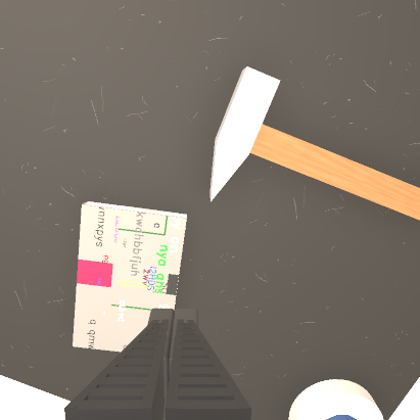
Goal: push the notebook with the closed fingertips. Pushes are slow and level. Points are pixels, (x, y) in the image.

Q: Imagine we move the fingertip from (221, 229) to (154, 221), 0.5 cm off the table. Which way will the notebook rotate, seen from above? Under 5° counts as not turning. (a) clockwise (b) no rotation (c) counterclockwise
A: c

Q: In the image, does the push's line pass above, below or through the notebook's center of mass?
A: Above it

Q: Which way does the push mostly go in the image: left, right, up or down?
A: left
